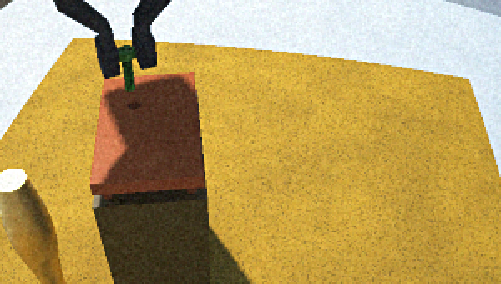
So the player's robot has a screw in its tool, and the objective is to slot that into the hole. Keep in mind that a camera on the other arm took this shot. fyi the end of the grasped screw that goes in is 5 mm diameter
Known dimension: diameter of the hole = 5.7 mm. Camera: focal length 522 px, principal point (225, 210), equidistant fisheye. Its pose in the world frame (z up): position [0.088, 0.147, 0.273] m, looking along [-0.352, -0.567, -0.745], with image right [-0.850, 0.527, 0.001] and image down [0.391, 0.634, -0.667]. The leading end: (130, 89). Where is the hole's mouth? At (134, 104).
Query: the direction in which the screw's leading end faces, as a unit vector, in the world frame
[0.00, 0.00, -1.00]

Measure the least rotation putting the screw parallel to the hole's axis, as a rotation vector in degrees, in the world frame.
[0, 0, 0]

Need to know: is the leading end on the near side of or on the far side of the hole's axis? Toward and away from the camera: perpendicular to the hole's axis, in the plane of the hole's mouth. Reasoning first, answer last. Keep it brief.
Leading end at (130, 89), hole at (134, 104)
Gap along the axis ≈ 7.0 mm
Pushed straight in, it lands at (132, 100)
Its miss has a component of 4.4 px to the far side
Scale that way ≈ 1.18 px/mm
Offset = 4.4 / 1.18 = 3.7 mm
Answer: Far side
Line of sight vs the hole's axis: 54°
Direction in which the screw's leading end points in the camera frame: [0.00, 0.67, 0.74]
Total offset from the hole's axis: 3.8 mm
